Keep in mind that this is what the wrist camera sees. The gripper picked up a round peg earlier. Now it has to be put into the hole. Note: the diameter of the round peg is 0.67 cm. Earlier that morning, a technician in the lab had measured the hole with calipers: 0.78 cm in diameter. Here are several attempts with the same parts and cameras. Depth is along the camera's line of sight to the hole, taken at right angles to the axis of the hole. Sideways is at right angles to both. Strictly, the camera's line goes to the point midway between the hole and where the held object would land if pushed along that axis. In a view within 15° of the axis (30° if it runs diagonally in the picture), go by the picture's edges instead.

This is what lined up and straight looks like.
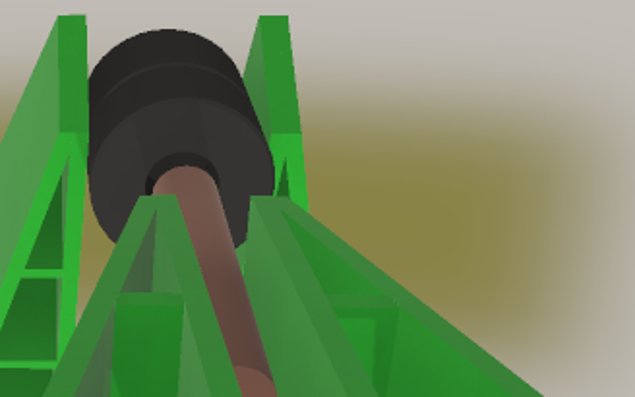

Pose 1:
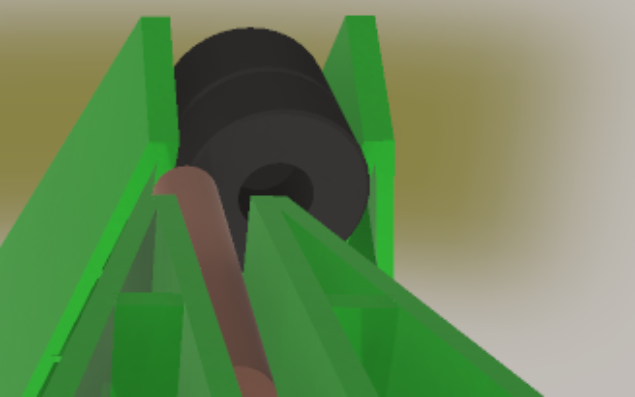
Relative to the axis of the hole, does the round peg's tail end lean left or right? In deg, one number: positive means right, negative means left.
0
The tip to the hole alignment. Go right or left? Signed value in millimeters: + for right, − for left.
9
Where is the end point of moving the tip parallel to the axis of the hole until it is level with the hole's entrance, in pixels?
(184, 194)

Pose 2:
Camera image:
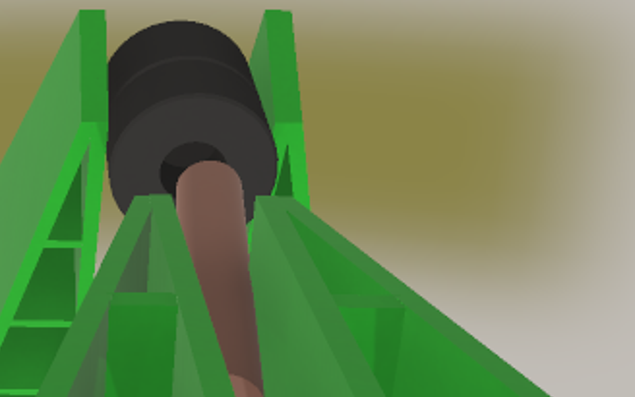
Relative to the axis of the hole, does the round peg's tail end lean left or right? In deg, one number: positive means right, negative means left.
-4
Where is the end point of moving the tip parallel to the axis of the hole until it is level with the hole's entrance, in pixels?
(192, 119)

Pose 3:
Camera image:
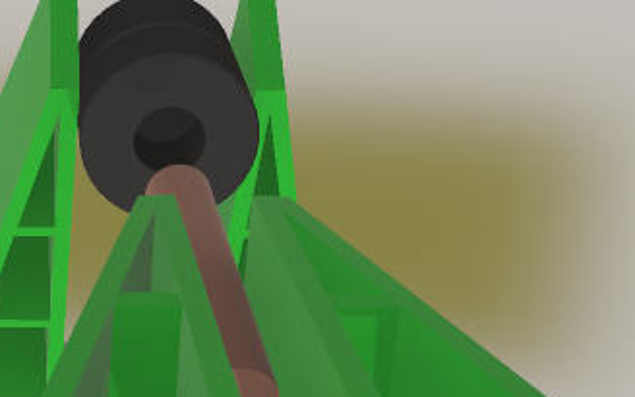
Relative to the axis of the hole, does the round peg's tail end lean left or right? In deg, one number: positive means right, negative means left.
1
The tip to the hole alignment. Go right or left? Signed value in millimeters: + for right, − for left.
0
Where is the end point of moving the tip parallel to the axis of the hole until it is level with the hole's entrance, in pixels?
(169, 159)

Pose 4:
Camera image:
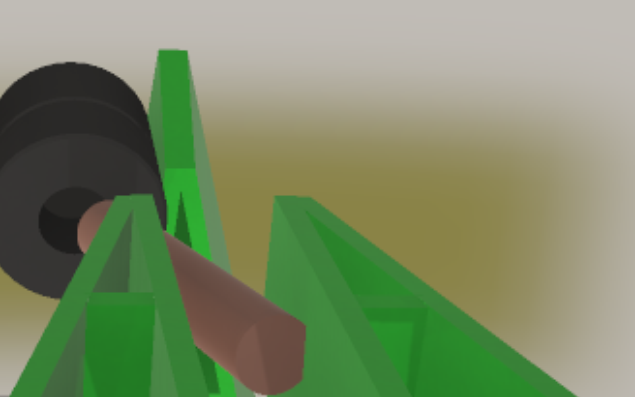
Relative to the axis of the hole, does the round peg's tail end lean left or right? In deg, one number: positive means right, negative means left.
17
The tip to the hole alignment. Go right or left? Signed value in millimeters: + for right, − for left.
-3
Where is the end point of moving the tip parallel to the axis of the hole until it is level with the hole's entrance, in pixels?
(106, 223)

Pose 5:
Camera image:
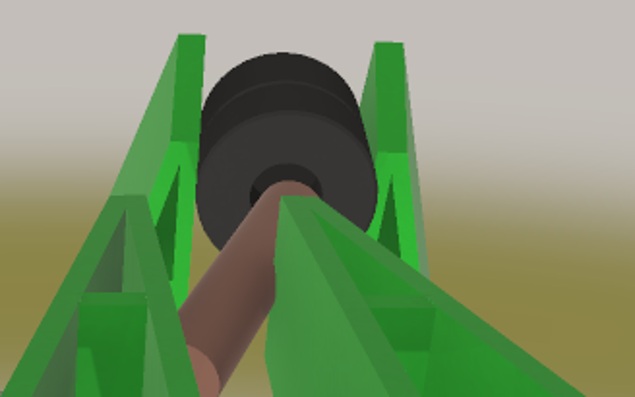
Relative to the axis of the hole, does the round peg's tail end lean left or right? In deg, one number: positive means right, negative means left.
-15
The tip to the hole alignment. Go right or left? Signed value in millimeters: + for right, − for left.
0
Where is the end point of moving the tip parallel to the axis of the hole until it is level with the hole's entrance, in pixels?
(287, 179)

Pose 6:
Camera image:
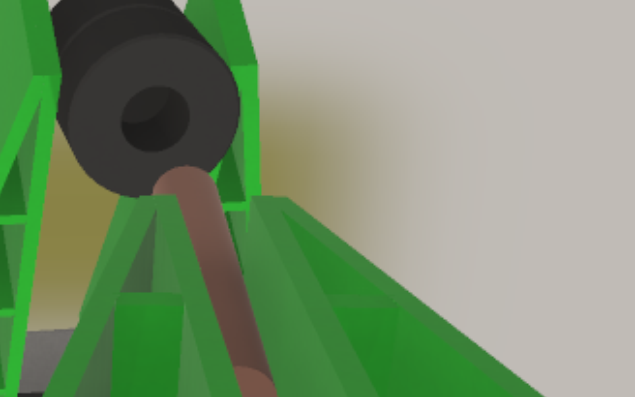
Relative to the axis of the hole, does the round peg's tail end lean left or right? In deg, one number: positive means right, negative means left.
-9
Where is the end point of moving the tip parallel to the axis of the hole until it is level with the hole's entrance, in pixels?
(153, 147)

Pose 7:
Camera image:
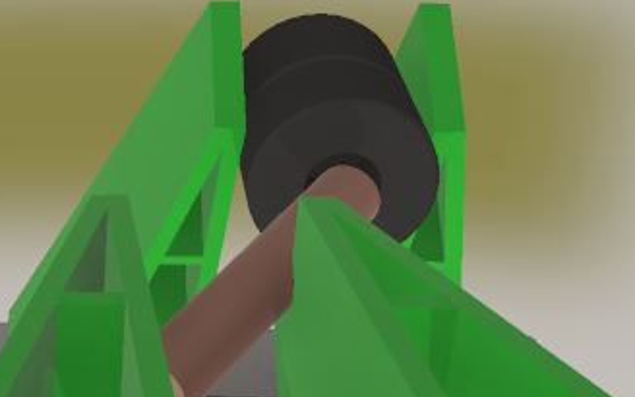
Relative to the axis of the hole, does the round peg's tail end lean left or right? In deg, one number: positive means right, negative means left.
-30
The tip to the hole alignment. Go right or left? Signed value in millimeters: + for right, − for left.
0
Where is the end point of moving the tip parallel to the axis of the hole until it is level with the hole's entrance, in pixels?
(343, 182)
